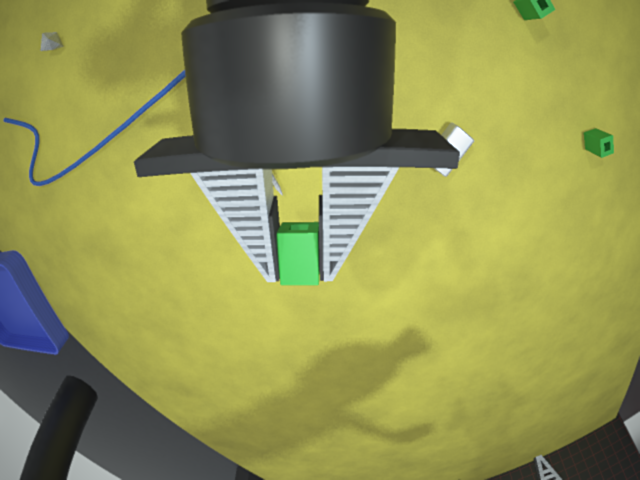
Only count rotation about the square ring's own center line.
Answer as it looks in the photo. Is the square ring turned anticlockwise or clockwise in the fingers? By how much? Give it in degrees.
2° clockwise
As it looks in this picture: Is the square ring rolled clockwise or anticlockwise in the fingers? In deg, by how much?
2° clockwise
